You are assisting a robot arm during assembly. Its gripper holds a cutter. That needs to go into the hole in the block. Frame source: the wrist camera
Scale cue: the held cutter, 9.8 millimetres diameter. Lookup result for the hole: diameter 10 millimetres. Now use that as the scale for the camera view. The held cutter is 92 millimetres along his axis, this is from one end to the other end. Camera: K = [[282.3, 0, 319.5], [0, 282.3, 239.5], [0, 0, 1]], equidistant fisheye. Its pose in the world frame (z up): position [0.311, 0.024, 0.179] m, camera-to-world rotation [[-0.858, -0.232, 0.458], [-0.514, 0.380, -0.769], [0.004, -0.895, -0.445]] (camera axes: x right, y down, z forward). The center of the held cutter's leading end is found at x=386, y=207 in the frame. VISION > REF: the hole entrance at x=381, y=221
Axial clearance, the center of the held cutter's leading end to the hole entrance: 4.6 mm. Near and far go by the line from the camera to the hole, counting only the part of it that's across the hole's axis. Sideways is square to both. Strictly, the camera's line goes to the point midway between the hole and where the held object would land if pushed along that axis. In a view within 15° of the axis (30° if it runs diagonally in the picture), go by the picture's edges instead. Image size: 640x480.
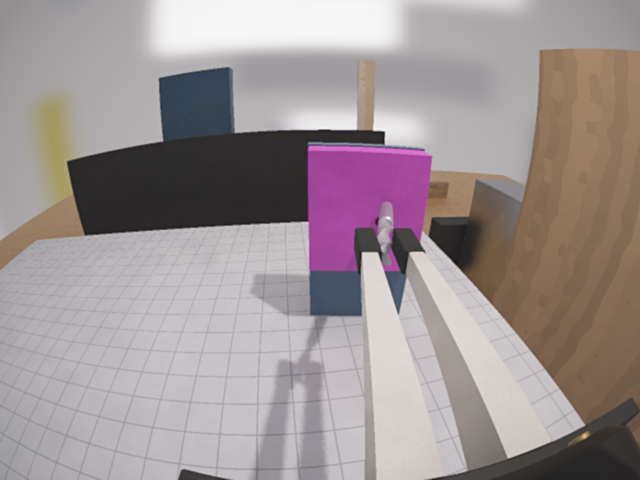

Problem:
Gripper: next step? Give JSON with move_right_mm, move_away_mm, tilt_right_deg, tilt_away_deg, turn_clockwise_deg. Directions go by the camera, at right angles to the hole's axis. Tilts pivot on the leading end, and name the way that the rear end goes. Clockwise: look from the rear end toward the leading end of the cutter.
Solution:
{"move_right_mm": -8.7, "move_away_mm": 11.2, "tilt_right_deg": 8, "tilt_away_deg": 9, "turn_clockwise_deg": 0}

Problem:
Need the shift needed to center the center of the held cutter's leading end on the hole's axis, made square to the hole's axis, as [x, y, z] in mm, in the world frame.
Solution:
[1.6, 0.9, -14.1]

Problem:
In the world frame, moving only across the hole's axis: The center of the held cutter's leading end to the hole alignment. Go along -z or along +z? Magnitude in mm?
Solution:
14.1 mm -z

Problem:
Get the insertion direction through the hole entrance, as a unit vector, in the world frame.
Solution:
[0.49, -0.87, 0.00]
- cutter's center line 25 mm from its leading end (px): x=386, y=216
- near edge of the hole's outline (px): x=379, y=216
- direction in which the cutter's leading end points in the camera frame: [0.23, -0.37, 0.90]
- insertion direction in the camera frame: [0.02, -0.45, 0.90]
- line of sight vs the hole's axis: 25°
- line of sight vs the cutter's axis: 15°
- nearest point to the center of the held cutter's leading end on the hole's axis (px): x=382, y=223
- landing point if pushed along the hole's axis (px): x=385, y=205
